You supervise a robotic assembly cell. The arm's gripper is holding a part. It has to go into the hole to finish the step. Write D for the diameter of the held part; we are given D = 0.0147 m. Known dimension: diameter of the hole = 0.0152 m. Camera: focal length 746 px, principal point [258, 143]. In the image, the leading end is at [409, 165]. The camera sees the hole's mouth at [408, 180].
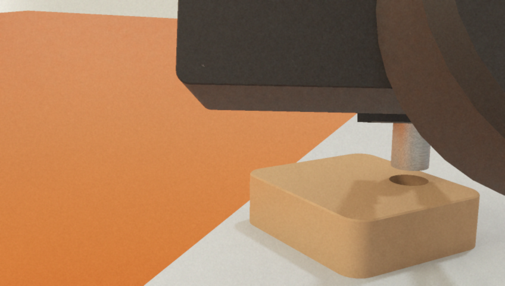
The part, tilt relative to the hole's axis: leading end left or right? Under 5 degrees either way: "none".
none
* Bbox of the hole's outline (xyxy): [389, 174, 428, 185]
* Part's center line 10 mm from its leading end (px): [411, 140]
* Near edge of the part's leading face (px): [409, 170]
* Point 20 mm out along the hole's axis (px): [412, 129]
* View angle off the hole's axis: 74 degrees
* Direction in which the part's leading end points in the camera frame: [-0.01, 0.97, 0.24]
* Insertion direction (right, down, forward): [-0.01, 0.97, 0.24]
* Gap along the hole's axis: 5.7 mm
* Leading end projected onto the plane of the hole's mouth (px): [408, 180]
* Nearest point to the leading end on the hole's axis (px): [409, 165]
